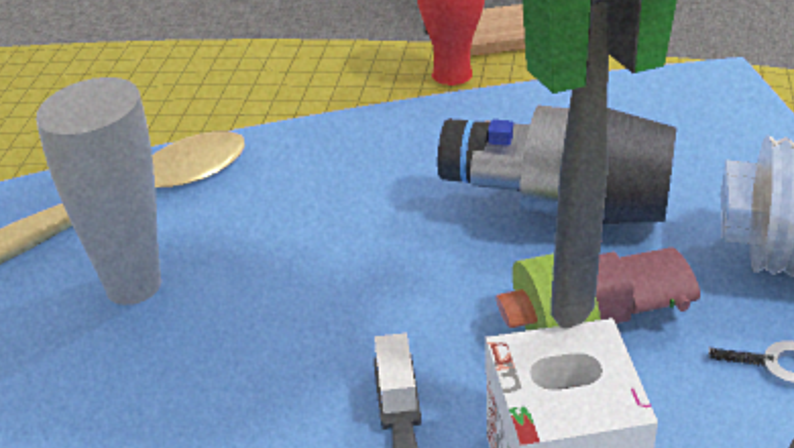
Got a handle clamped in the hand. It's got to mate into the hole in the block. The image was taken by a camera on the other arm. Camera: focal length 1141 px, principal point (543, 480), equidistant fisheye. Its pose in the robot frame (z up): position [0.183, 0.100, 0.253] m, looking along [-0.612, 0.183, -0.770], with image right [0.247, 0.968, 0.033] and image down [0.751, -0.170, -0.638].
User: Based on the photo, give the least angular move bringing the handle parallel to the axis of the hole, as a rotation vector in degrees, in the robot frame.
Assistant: [2, 6, 0]
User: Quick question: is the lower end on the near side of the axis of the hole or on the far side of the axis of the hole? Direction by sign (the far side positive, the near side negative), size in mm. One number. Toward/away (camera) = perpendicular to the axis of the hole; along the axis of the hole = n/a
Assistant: 17.2
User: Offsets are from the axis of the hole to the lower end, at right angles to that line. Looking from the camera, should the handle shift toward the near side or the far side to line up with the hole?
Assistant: Near side
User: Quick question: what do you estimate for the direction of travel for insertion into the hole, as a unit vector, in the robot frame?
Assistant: [0.00, 0.00, -1.00]
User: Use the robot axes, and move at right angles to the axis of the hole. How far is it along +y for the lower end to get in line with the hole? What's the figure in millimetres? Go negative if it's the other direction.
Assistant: -5.8
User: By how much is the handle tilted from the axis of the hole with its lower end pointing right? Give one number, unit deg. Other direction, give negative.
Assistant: -0.4
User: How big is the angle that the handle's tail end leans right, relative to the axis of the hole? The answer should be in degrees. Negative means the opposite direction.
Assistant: 0.4
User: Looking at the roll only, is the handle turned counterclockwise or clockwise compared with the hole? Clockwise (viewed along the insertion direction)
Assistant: Counterclockwise
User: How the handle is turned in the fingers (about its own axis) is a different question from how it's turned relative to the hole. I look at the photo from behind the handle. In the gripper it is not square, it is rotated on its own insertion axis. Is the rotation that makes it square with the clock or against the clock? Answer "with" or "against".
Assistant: with
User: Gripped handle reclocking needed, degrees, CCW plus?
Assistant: -6.3°
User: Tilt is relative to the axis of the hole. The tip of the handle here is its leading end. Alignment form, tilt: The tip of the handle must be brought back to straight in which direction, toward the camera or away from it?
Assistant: The tip must be brought back 6.2° away from the camera.
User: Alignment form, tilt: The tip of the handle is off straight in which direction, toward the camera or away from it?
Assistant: The tip is off straight by 6.2° toward the camera.
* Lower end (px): (571, 321)
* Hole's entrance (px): (566, 371)
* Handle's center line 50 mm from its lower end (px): (585, 144)
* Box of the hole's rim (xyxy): [530, 352, 602, 390]
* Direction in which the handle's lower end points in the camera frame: [-0.05, 0.72, 0.70]
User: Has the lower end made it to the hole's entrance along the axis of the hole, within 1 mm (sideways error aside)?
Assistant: Yes
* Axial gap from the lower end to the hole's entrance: 0.4 mm
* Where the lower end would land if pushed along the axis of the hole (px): (571, 323)
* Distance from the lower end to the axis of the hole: 17.2 mm
